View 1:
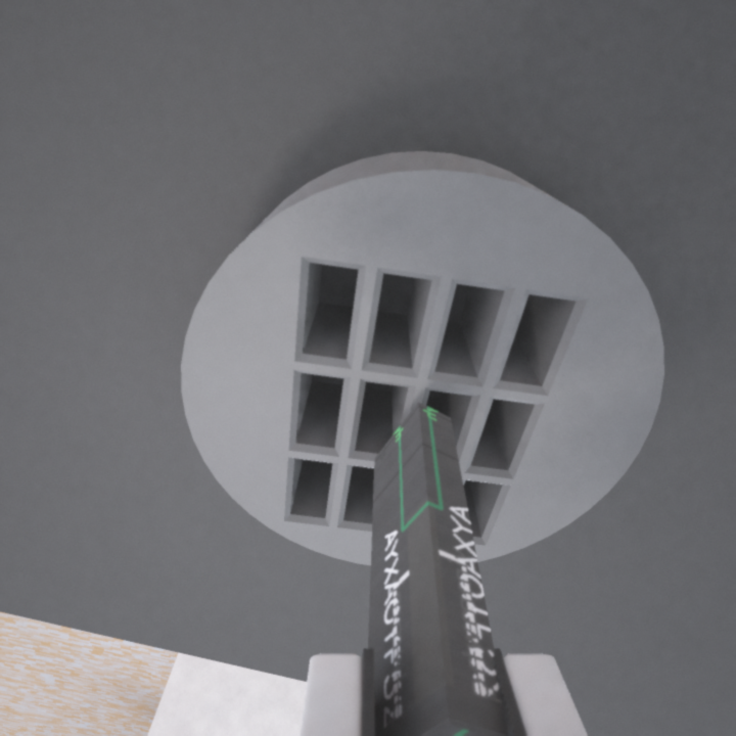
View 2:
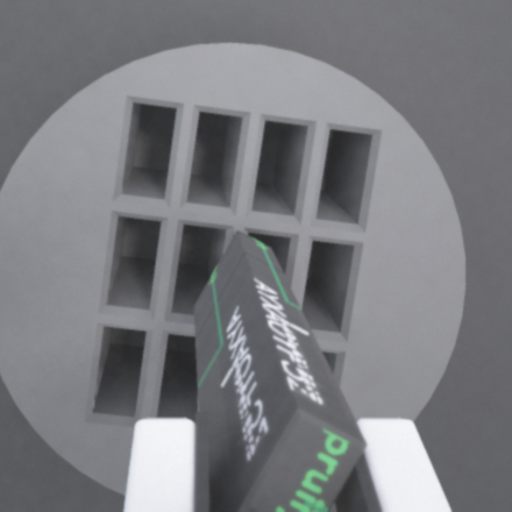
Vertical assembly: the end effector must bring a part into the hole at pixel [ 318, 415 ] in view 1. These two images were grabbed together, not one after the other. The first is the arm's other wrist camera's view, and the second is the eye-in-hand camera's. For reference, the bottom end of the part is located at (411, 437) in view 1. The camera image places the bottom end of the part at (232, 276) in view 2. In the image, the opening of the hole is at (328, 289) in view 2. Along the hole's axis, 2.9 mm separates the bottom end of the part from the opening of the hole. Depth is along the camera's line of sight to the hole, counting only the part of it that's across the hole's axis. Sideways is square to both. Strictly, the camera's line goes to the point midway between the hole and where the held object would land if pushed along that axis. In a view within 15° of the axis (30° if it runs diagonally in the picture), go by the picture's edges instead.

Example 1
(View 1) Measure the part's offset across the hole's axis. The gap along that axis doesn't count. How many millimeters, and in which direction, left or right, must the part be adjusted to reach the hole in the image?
31.5 mm, left
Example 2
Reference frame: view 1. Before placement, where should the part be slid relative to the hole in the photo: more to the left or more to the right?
It should be slid more to the left.
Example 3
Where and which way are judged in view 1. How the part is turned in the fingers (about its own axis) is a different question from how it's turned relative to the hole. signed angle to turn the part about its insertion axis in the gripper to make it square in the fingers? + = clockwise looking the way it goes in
-29.3°
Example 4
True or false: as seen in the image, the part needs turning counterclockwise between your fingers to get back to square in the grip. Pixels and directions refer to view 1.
True
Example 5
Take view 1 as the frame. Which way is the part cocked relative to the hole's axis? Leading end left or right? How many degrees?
Right, 0.2 deg
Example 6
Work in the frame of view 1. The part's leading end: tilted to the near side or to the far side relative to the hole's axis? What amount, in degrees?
Near side, 1.1 deg
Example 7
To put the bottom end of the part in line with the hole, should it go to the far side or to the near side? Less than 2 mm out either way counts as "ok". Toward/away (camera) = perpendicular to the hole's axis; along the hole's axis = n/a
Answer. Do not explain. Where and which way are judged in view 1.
Near side
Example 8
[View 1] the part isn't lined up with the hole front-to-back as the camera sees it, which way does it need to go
forward, toward the camera
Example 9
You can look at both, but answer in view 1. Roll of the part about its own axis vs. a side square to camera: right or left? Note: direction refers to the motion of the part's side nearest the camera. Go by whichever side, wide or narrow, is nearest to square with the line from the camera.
Right
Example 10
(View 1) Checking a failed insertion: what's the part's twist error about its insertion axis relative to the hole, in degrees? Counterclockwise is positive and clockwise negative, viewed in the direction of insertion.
-21.4°
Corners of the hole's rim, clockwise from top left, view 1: (299, 375), (343, 381), (334, 451), (294, 446)
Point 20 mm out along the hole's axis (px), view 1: (309, 456)
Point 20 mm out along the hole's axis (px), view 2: (347, 321)
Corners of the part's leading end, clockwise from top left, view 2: (238, 232), (268, 248), (226, 320), (196, 304)
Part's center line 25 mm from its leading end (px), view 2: (241, 314)
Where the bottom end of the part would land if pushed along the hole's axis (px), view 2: (231, 272)
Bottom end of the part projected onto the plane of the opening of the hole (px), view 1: (410, 432)
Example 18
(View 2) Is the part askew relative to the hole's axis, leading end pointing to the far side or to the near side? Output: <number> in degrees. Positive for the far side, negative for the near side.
0.9
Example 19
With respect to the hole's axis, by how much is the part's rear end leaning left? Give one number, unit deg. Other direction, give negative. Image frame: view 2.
-0.7
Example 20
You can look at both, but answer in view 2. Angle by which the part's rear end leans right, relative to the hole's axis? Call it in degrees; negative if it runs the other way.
0.7
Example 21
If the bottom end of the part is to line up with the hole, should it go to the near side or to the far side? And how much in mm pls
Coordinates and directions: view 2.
Far side, 17.7 mm
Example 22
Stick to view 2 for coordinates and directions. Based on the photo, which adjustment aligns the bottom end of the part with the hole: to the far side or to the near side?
Far side
